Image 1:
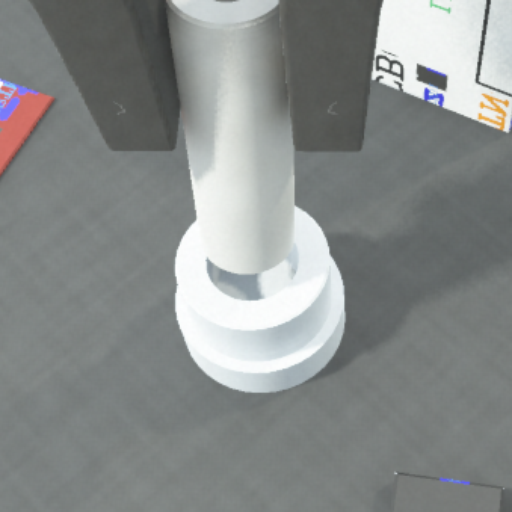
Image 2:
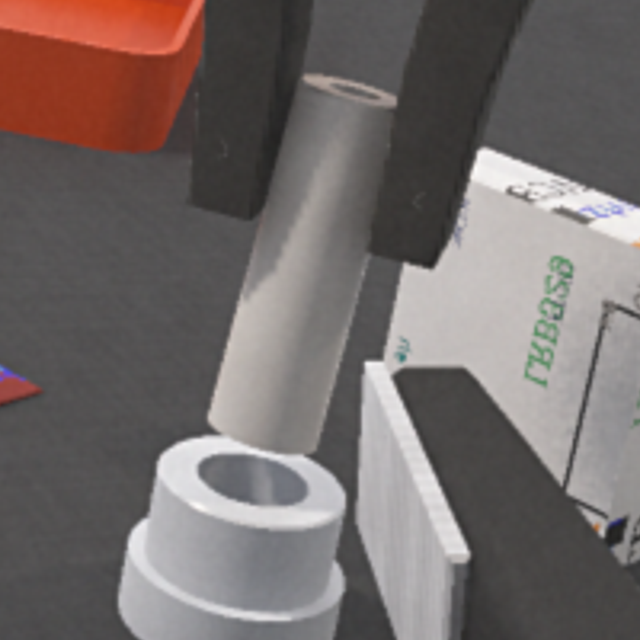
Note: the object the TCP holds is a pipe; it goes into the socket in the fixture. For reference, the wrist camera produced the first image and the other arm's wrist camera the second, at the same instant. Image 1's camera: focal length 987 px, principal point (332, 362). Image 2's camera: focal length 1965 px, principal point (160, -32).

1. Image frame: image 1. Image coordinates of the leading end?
(247, 235)
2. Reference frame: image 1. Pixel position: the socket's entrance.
(252, 260)
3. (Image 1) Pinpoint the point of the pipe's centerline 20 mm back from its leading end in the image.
(240, 145)
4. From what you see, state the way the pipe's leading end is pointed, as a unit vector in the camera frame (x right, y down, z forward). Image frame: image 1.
[-0.02, 0.51, 0.86]
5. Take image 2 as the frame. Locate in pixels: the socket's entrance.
(252, 479)
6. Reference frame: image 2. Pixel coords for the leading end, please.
(262, 431)
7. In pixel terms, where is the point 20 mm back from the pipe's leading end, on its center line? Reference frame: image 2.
(301, 287)
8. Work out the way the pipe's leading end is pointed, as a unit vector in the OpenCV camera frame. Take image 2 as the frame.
[-0.25, 0.96, 0.12]
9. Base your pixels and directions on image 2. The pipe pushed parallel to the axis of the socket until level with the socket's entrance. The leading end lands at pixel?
(253, 478)
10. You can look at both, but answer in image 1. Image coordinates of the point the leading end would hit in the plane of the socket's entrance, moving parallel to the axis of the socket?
(252, 258)
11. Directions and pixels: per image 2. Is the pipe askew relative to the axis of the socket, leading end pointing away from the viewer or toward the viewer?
toward
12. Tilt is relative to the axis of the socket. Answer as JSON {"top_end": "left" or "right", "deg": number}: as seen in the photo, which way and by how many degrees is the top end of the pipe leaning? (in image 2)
{"top_end": "right", "deg": 4}
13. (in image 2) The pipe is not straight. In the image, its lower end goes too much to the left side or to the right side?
left
